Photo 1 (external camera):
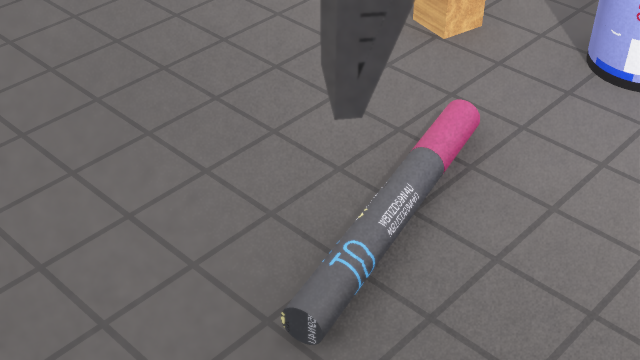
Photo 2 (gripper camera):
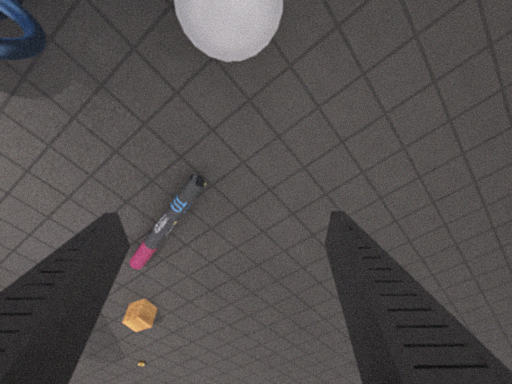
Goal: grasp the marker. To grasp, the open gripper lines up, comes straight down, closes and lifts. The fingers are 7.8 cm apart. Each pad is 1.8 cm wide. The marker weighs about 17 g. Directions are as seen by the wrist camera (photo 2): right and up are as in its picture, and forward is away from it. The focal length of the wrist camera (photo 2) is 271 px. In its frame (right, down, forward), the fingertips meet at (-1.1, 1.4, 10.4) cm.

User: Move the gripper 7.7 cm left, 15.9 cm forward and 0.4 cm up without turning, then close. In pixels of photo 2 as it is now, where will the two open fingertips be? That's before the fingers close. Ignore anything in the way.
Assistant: (124, 203) and (205, 202)

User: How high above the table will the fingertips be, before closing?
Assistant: 0.6 cm

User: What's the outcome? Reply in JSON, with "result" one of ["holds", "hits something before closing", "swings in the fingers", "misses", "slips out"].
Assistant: {"result": "holds"}

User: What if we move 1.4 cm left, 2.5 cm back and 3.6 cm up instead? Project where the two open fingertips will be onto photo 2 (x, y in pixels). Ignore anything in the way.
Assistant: (34, 118) and (303, 118)

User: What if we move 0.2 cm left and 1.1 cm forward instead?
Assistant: (132, 226) and (316, 225)
